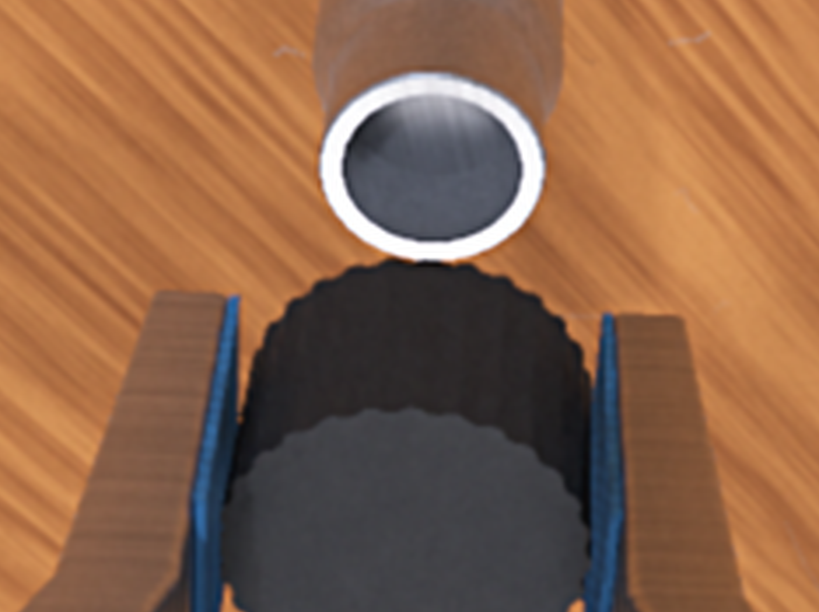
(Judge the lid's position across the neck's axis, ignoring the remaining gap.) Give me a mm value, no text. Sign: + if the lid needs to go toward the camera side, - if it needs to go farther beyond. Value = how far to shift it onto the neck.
1.8

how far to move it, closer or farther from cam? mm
closer, 1.8 mm

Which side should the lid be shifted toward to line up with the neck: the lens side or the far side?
the lens side

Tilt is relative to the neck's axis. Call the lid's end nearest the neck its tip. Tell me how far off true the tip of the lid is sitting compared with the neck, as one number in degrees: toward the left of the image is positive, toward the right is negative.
-2°

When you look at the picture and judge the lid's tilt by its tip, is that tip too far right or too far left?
The tip is too far right.
